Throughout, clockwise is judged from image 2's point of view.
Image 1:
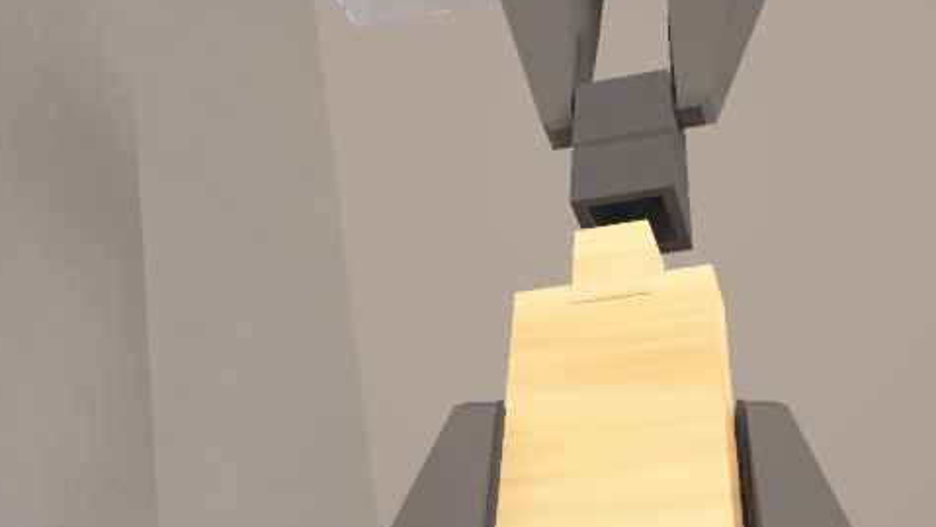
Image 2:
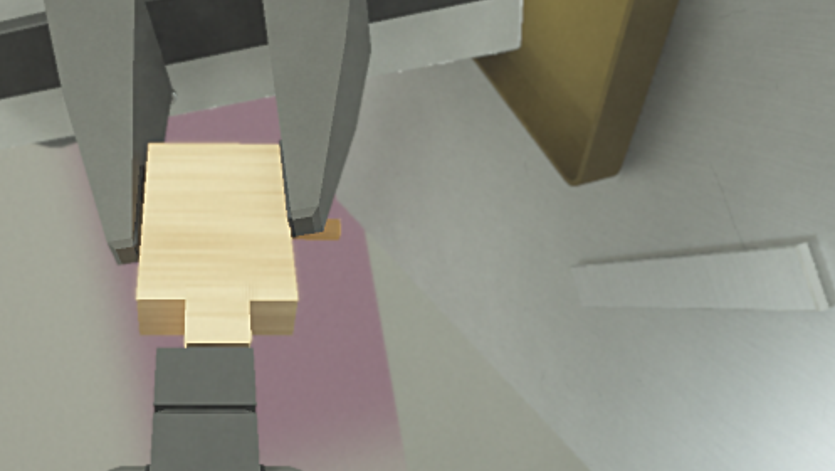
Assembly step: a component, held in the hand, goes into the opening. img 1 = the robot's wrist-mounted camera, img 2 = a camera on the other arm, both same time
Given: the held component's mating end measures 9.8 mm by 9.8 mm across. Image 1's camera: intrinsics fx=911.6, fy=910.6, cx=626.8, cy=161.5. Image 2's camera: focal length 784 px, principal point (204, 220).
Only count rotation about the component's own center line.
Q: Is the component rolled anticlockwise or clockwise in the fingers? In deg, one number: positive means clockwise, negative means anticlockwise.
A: 14
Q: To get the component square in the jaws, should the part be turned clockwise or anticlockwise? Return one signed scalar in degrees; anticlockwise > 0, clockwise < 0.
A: 14
